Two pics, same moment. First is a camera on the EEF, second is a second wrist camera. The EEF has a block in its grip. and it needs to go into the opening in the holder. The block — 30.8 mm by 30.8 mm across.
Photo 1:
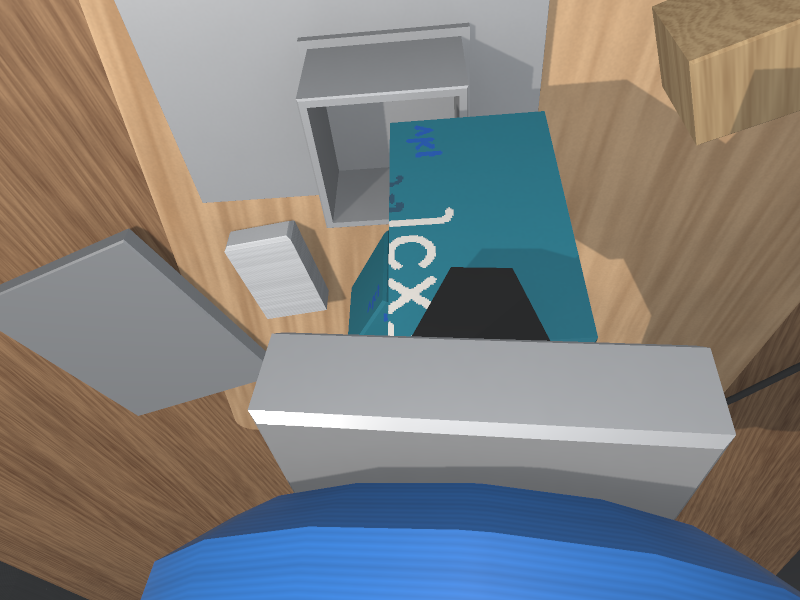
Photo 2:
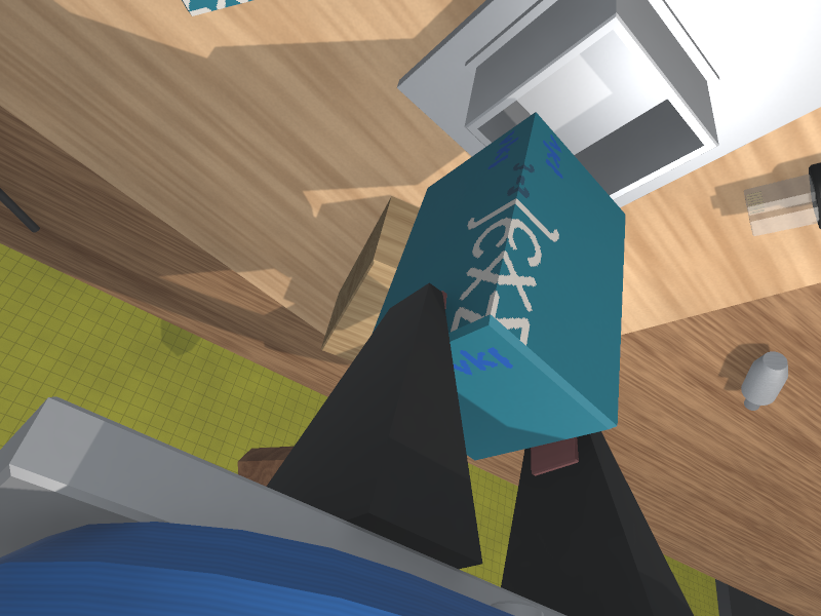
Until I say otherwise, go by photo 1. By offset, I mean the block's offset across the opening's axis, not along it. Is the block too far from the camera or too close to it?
Too close to the camera, by 1.3 mm.

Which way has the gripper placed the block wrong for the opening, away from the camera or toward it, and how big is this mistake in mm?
Toward the camera, 1.3 mm.

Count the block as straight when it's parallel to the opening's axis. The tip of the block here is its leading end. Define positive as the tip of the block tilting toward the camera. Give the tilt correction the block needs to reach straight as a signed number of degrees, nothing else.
-6

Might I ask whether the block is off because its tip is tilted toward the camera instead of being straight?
Yes
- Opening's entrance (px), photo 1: (389, 165)
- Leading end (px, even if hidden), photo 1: (465, 171)
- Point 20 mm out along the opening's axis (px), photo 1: (388, 222)
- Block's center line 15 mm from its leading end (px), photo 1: (471, 221)
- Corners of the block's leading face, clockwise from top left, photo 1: (394, 123), (538, 112), (526, 213), (406, 220)
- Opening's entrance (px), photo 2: (587, 136)
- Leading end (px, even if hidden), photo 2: (524, 198)
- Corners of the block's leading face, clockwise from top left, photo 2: (434, 186), (535, 115), (619, 210), (514, 263)
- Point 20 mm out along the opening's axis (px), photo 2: (587, 203)
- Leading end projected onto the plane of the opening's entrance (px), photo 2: (525, 180)
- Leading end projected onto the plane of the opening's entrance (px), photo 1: (464, 156)
